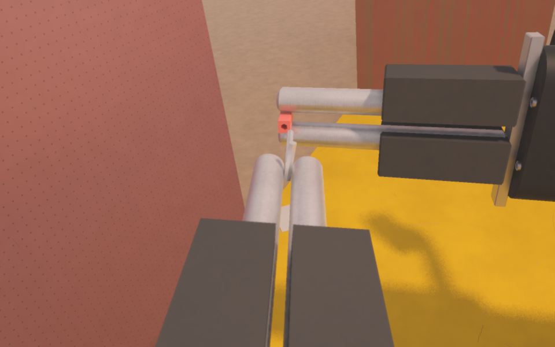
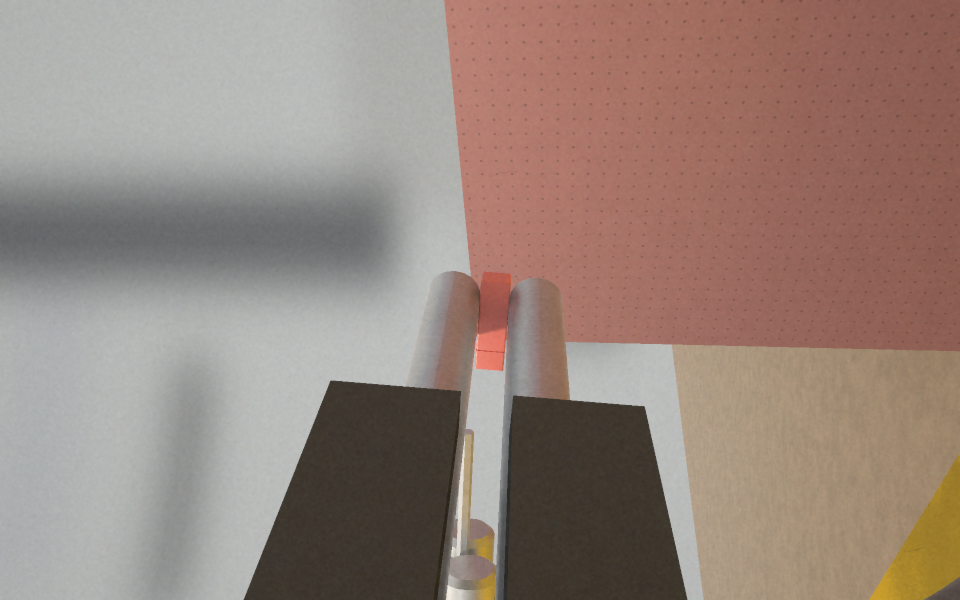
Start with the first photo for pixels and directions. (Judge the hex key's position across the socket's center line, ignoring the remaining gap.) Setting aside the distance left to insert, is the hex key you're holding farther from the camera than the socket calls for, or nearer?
Nearer
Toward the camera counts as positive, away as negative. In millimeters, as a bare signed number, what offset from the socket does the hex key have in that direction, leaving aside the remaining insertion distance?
5.2
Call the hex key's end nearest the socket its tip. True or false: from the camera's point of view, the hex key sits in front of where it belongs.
True
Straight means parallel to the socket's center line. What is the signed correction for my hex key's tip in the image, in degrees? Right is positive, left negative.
3°
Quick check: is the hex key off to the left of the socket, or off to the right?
It's off to the right.
